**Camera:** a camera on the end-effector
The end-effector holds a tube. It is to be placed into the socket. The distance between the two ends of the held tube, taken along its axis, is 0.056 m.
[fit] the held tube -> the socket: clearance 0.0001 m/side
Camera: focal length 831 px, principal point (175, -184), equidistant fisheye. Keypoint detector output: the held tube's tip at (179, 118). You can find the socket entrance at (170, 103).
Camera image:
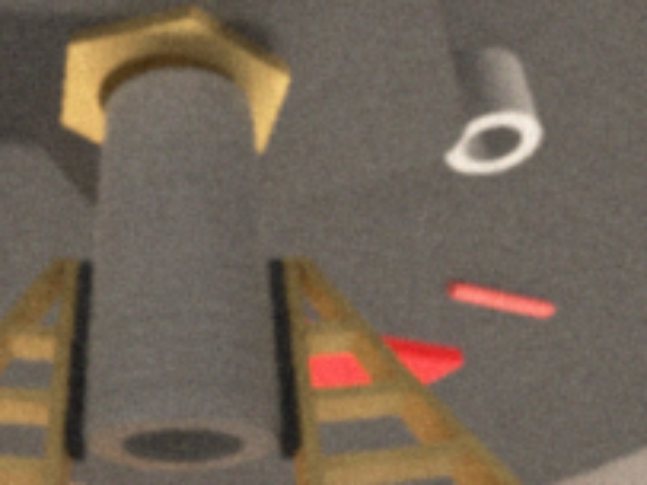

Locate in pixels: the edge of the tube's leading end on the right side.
(253, 120)
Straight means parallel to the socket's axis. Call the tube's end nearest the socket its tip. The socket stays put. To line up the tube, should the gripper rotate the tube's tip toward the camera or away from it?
Rotate the tip 2° toward the camera.
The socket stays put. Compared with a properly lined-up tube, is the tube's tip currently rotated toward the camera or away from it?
The tip is rotated 2° away from the camera.
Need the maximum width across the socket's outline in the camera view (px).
147 px
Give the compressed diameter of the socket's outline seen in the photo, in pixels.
93 px
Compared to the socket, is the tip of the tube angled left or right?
Left.
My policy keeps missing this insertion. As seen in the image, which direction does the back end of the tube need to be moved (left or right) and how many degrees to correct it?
Left, 4 degrees
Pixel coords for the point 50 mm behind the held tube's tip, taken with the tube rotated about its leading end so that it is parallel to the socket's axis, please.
(153, 405)
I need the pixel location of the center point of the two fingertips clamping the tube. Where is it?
(180, 270)
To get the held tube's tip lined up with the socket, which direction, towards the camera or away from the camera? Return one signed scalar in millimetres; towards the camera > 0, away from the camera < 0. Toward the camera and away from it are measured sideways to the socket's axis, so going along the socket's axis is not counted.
-0.1
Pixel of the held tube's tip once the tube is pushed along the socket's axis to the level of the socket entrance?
(180, 103)
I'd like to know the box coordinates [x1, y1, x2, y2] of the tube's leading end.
[104, 68, 253, 162]
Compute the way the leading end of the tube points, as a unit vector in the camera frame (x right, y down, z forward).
[0.00, -0.49, 0.87]
